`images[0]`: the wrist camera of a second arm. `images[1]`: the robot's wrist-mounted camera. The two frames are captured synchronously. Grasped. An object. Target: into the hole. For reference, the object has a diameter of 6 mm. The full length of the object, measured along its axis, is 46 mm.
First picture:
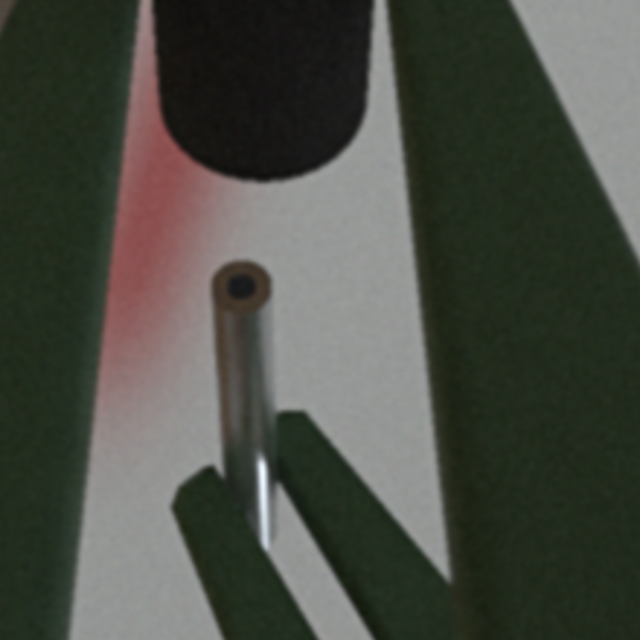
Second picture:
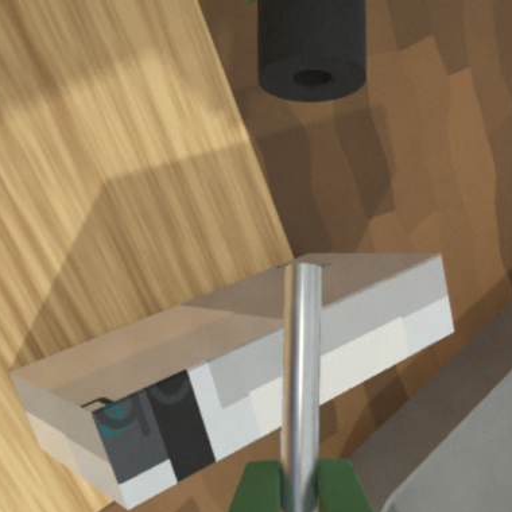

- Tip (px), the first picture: (241, 286)
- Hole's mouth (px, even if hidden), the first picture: (263, 92)
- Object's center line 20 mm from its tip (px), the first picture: (246, 402)
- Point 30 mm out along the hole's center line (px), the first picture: (263, 285)
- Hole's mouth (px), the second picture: (312, 80)
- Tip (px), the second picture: (303, 268)
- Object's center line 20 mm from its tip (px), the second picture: (300, 390)
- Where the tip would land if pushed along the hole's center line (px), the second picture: (301, 83)
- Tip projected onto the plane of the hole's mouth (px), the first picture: (238, 93)
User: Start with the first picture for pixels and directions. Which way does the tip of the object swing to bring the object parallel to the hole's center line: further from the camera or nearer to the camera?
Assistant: Nearer
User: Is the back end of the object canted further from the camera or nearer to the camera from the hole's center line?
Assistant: Nearer
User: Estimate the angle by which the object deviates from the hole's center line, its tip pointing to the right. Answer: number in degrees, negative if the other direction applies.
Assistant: -1
